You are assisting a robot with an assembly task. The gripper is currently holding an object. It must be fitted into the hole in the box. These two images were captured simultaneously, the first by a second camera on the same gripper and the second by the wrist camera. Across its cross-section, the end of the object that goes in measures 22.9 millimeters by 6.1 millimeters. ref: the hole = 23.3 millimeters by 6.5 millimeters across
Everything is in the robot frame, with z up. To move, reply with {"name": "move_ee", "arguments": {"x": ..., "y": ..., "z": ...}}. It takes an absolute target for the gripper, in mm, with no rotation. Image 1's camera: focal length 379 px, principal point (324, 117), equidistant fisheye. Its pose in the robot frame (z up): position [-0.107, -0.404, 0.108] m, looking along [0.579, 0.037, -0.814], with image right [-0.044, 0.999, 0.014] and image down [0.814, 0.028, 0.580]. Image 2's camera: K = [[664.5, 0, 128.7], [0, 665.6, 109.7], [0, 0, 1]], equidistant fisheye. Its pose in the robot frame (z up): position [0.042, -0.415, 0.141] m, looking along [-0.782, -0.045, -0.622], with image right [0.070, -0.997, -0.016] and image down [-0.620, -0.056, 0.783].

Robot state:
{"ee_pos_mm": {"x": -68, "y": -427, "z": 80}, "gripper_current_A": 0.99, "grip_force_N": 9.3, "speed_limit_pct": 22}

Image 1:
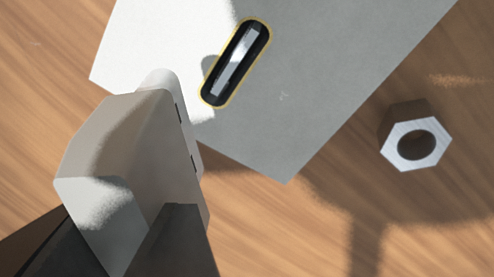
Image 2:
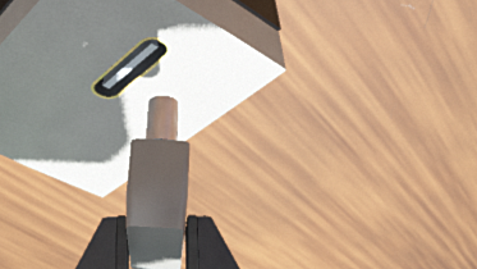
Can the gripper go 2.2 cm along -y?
{"name": "move_ee", "arguments": {"x": -68, "y": -449, "z": 80}}

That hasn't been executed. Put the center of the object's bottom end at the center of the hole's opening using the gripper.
{"name": "move_ee", "arguments": {"x": -71, "y": -420, "z": 62}}

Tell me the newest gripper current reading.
0.99 A
